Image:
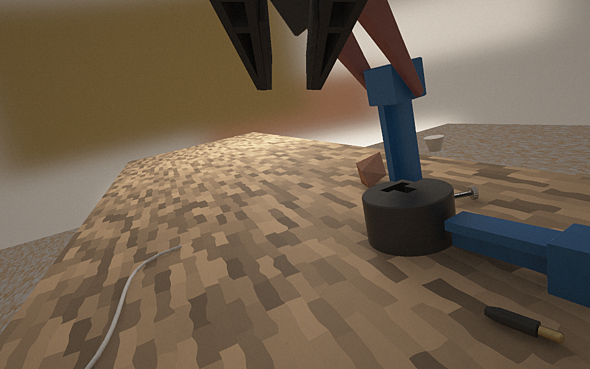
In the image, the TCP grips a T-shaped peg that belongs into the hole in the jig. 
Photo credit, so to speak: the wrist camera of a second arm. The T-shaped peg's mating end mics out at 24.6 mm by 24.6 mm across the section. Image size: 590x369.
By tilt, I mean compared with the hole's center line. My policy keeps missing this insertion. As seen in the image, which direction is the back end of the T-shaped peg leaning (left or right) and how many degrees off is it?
Left, 2 degrees
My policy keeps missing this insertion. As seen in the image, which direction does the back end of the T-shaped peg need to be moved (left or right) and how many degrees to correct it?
Right, 2 degrees
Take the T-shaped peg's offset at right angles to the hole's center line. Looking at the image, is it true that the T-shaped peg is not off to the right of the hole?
No
